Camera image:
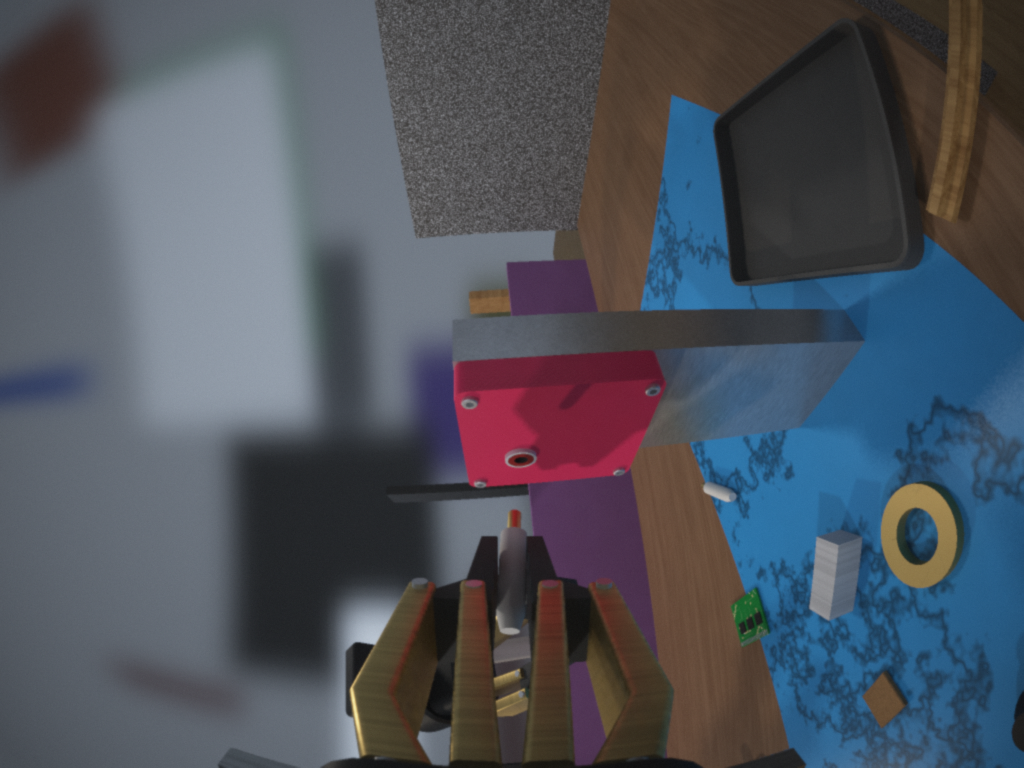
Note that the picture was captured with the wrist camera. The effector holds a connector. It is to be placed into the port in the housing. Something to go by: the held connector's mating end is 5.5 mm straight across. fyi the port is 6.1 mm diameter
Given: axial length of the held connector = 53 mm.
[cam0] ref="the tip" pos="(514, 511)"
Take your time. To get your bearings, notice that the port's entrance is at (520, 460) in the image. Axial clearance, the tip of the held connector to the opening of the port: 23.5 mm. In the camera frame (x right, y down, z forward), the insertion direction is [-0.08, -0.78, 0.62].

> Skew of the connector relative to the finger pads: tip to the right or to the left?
right
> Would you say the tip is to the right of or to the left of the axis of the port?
left
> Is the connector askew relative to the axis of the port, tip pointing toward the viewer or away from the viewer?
away
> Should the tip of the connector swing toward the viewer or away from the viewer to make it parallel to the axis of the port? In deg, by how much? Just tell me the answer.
14° toward
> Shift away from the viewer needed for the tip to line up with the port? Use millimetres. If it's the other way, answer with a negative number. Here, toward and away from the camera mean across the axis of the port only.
-1.3
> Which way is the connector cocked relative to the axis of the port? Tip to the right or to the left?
right
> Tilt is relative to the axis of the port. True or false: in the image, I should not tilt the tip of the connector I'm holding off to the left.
False
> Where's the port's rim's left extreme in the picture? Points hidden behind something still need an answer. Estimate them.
(514, 460)
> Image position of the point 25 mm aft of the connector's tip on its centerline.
(512, 564)
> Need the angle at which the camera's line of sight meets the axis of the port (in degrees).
62
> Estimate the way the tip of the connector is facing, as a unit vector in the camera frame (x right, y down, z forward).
[0.04, -0.62, 0.78]
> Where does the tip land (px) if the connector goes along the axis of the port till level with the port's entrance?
(510, 462)
